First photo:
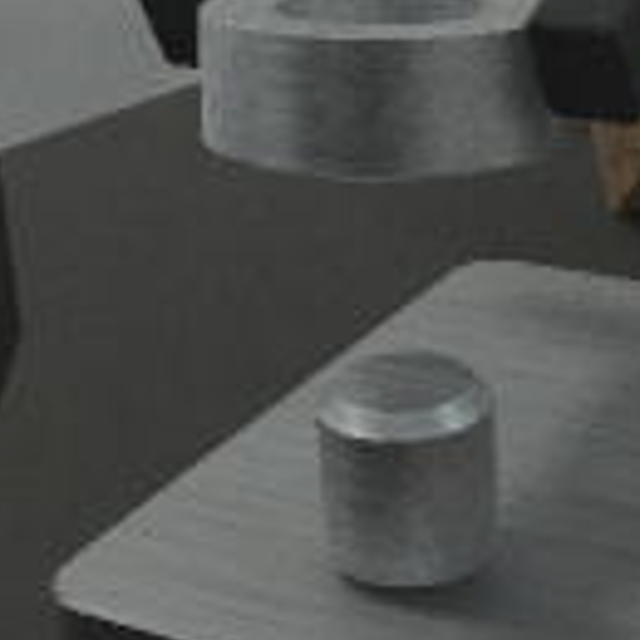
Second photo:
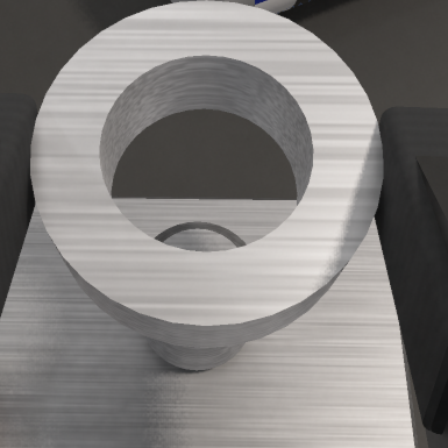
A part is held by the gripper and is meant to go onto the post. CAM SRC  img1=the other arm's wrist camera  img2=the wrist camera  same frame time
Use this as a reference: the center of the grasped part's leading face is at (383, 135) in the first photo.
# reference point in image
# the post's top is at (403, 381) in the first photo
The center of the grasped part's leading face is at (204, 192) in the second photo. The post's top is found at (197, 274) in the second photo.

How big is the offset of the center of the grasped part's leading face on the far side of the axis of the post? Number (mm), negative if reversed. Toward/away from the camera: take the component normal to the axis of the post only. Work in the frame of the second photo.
0.2
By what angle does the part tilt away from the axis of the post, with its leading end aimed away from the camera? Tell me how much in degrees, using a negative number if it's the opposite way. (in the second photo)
6
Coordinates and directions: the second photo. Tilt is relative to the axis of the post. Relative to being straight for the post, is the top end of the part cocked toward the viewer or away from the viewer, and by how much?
Toward the viewer, 6°
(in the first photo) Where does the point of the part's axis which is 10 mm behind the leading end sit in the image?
(382, 29)
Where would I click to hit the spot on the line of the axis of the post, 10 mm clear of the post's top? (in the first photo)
(397, 288)
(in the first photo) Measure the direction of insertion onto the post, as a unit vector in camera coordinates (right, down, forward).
[0.05, 0.92, 0.38]
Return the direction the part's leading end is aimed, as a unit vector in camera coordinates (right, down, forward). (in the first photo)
[0.00, 0.96, 0.29]
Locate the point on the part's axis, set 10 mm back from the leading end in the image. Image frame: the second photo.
(205, 157)
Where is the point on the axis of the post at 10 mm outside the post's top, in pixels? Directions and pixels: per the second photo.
(198, 247)
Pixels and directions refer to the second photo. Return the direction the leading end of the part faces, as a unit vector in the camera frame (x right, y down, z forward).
[0.01, 0.40, 0.92]
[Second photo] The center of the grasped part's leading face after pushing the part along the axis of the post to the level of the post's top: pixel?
(200, 273)
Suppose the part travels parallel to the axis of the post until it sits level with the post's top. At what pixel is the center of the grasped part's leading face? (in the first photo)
(398, 381)
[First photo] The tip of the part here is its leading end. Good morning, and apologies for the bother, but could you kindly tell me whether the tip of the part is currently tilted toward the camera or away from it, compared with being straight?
Toward
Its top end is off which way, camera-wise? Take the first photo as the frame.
Away from the camera.
